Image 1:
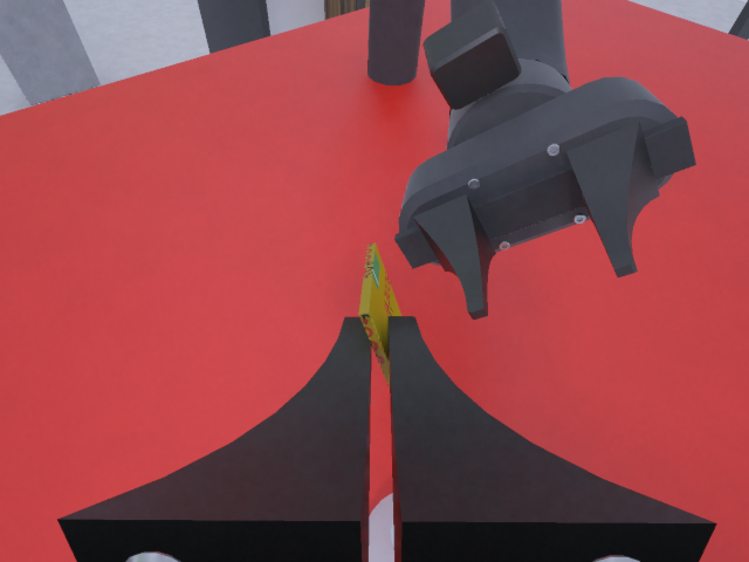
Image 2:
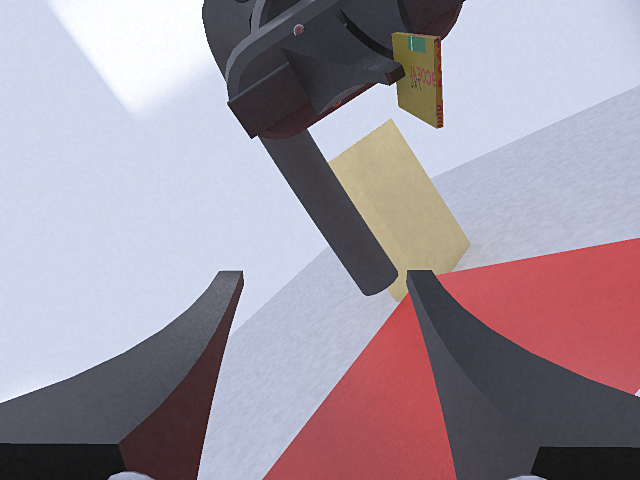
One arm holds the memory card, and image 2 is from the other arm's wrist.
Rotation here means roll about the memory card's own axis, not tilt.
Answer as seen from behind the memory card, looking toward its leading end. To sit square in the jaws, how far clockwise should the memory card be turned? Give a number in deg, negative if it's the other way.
18

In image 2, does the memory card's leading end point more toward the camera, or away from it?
toward

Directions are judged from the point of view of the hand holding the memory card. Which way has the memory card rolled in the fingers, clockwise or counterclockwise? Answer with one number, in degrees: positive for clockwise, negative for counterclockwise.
-18
